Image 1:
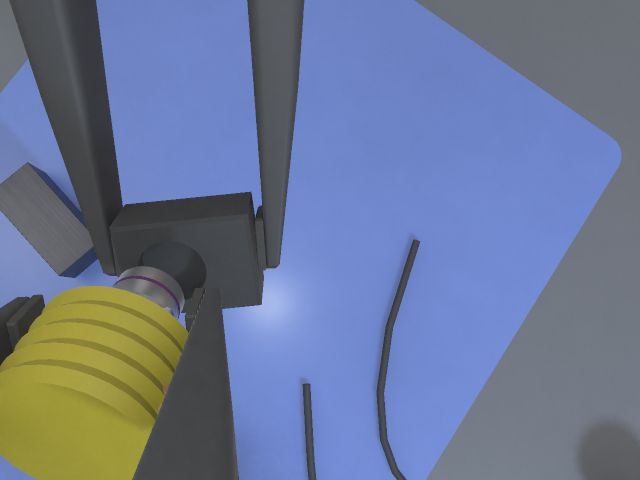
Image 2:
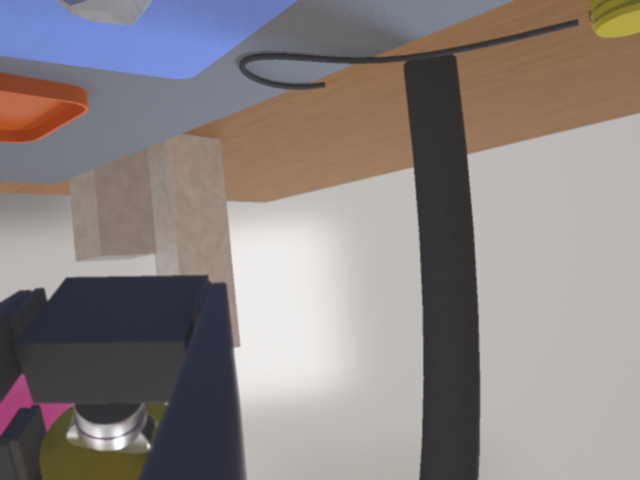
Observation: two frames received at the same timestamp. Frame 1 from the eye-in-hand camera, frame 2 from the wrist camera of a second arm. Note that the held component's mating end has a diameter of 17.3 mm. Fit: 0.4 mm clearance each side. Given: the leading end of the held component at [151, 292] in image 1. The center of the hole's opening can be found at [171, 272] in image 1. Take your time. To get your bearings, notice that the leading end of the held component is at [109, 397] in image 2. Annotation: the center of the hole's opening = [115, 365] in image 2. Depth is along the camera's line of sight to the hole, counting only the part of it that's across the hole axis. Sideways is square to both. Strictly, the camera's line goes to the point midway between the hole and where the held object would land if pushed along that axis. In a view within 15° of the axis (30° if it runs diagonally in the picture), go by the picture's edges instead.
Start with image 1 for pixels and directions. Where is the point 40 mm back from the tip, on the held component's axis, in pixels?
[78, 424]
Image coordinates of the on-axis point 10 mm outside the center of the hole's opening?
[164, 290]
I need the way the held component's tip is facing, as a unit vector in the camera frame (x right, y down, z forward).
[0.13, -0.57, 0.81]
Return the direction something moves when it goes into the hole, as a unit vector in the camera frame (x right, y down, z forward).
[-0.04, -0.42, 0.91]
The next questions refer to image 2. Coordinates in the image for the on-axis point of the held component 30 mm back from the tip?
[115, 466]
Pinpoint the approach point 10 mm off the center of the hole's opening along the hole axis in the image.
[122, 397]
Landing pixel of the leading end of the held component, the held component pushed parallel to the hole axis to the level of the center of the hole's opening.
[102, 365]
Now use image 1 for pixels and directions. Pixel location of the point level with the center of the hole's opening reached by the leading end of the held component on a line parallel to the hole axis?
[159, 273]
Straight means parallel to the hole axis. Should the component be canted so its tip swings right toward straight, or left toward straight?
Left
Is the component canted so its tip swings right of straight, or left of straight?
Right
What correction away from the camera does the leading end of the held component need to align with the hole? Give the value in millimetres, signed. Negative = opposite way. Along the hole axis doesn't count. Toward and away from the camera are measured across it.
-2
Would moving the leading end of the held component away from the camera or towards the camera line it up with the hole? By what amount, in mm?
towards, 2 mm
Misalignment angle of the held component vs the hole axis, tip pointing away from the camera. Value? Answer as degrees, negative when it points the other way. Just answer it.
-13
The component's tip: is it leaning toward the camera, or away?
toward
